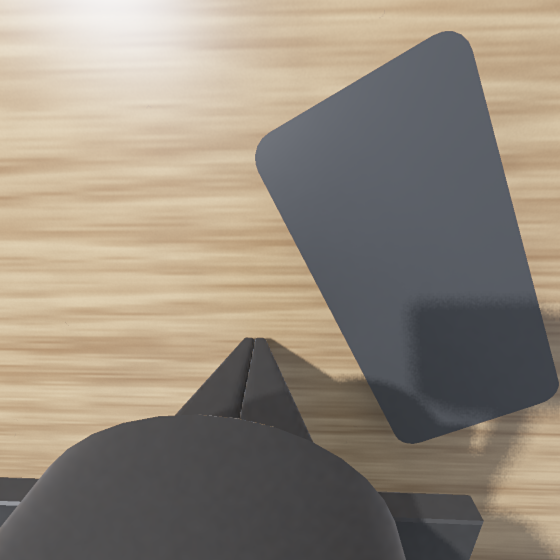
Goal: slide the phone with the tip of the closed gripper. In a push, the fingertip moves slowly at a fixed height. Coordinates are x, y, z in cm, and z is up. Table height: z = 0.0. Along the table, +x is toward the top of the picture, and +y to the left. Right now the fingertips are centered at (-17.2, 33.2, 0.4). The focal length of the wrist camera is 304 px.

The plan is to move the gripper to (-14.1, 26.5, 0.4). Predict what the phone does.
It slides along with almost no turn.
